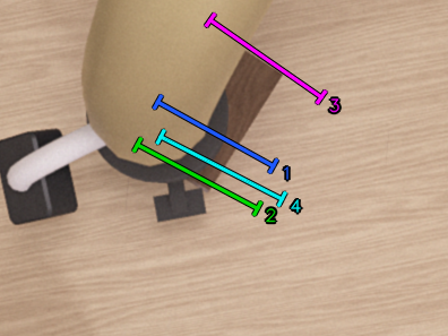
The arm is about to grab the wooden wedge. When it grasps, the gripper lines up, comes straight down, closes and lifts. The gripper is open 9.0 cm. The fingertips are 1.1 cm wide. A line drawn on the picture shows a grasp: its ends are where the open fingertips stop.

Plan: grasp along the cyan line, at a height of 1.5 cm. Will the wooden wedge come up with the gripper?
Yes.
